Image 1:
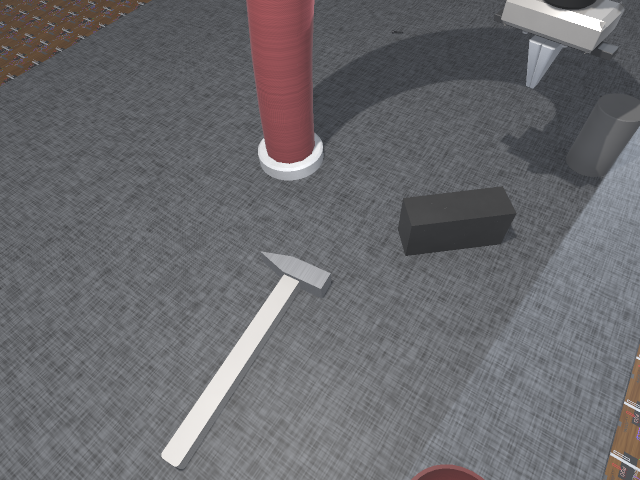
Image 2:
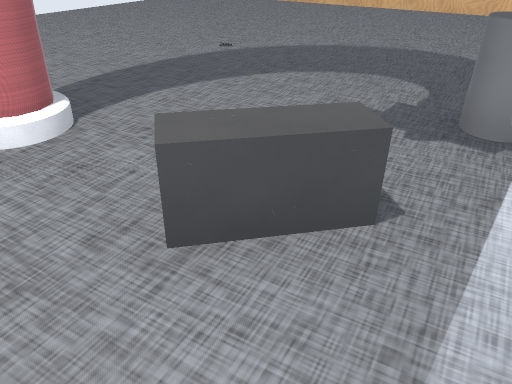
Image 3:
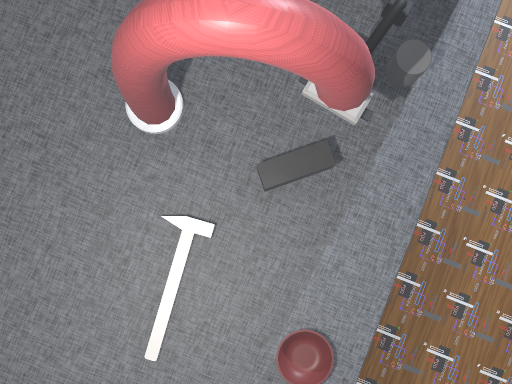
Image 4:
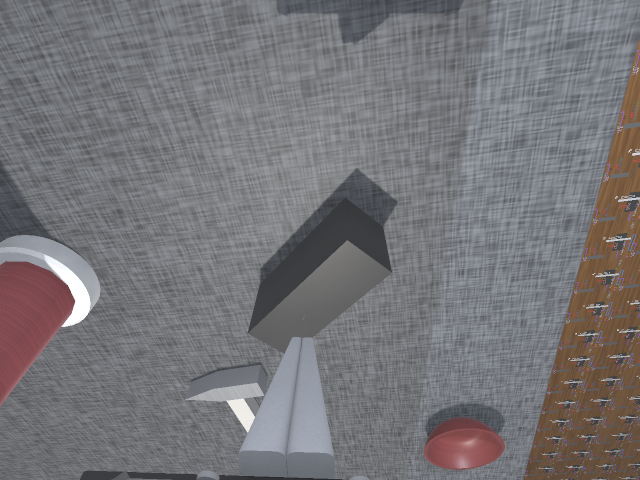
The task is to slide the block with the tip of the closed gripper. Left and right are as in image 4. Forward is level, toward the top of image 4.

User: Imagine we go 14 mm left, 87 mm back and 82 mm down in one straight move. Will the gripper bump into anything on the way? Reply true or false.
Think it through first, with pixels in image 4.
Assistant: Path of the gripper's tip: (302, 343) to (294, 335)
Height above the table: 162 mm to 80 mm
Nothing is in the way.
Answer: false
